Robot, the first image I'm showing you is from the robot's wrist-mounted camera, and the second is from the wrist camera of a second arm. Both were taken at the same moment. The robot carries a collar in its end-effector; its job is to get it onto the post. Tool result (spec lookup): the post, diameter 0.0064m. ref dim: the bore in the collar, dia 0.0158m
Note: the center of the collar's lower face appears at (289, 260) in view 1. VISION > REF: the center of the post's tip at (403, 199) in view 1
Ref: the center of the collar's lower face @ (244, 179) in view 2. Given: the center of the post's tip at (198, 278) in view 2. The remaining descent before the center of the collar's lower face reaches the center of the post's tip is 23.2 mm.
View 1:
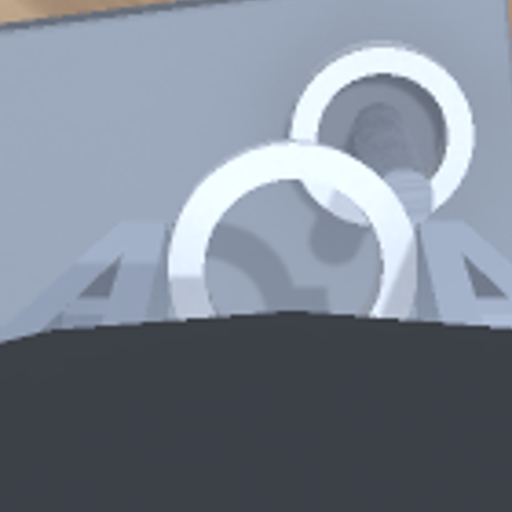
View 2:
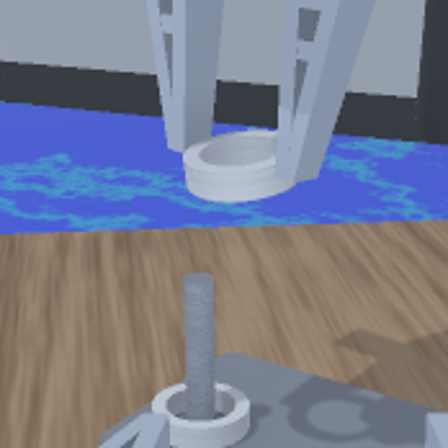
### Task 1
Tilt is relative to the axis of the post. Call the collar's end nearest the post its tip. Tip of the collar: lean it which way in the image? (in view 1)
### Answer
Right
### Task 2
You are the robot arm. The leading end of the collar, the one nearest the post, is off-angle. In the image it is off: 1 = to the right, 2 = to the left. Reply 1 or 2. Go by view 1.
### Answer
2
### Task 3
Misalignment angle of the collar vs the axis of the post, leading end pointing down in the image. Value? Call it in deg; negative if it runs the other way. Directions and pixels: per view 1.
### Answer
9
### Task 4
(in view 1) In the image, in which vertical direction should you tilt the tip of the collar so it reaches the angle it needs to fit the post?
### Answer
Up
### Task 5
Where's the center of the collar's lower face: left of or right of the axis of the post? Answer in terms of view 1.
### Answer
left
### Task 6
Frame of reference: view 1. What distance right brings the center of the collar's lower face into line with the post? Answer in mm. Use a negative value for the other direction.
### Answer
12.3
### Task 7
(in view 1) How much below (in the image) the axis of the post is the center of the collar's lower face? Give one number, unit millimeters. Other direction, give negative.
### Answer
-0.2
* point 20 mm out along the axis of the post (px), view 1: (421, 252)
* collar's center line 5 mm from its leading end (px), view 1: (293, 267)
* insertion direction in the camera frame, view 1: [-0.02, -0.27, 0.96]
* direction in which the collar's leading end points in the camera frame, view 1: [-0.07, -0.13, 0.99]
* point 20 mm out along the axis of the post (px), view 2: (197, 183)
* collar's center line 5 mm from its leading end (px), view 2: (241, 154)
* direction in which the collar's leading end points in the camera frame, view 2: [0.09, 0.81, 0.58]
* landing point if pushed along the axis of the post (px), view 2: (243, 293)
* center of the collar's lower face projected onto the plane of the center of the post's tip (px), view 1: (284, 198)
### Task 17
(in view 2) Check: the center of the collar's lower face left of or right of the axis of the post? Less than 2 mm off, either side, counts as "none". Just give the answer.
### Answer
right
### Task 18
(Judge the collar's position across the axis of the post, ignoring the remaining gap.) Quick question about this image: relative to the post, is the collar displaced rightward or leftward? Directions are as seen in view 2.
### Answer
It's displaced rightward.
